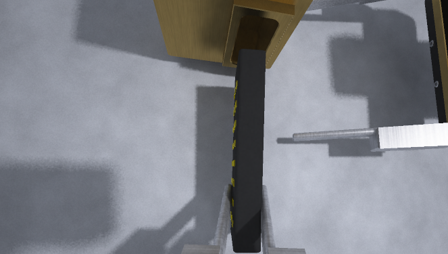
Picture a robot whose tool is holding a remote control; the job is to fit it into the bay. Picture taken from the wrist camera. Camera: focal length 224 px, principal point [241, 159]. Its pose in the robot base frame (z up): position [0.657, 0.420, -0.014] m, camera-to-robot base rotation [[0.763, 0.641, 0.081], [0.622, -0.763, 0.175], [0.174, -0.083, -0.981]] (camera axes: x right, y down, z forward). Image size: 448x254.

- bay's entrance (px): [251, 45]
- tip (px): [248, 66]
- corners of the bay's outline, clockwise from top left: [242, 14], [281, 21], [257, 67], [230, 63]
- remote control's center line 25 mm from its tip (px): [247, 103]
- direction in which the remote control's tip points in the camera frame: [0.03, -1.00, 0.03]
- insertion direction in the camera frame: [0.05, -0.99, 0.09]
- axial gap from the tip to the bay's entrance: 10.6 mm
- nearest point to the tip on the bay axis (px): [250, 61]
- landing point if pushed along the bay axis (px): [249, 51]
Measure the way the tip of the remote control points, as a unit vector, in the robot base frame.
[-0.62, 0.79, 0.06]
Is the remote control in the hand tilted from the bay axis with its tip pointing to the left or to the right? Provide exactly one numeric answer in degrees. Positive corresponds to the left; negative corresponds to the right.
1
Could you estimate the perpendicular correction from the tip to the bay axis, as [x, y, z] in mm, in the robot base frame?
[0.1, 0.1, 6.4]
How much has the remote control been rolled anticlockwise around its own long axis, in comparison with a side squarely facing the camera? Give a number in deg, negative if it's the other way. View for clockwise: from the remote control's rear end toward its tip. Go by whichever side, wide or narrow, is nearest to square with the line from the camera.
-6
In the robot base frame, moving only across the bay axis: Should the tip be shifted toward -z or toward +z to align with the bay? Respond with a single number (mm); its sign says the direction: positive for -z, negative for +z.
-6.4
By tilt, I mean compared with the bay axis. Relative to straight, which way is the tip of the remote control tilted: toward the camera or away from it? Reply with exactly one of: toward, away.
toward
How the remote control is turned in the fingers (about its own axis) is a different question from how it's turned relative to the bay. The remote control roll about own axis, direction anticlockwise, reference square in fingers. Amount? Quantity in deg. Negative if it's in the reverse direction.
-6
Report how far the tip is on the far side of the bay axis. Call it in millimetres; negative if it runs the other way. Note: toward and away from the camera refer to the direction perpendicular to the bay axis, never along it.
6.3
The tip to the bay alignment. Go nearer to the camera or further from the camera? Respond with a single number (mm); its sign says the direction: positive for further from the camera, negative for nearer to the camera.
-6.3
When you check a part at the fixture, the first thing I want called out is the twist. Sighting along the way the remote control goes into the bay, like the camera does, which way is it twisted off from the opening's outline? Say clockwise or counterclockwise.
counterclockwise
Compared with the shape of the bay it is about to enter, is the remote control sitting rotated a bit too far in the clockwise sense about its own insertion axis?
No
